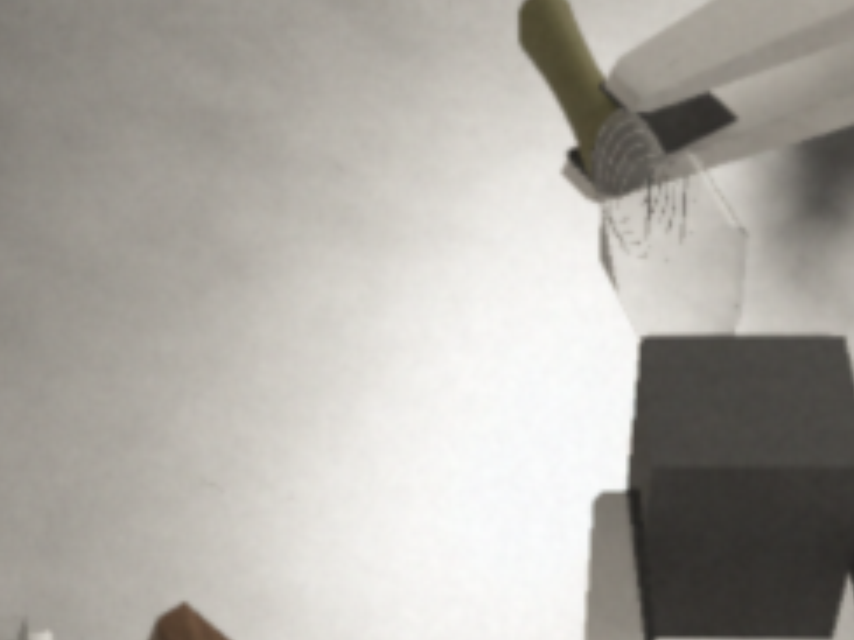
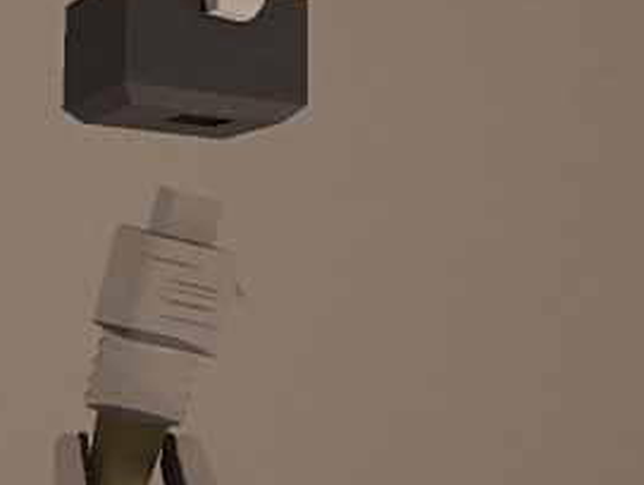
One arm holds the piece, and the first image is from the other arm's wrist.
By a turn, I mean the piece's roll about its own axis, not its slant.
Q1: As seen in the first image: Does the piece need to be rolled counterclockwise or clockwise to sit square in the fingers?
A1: clockwise

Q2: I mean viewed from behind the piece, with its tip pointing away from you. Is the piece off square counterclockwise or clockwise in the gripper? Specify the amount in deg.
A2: 16.7° clockwise

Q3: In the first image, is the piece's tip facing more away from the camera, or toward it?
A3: toward

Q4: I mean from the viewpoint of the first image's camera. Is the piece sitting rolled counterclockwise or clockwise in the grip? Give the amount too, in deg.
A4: 16.7° counterclockwise
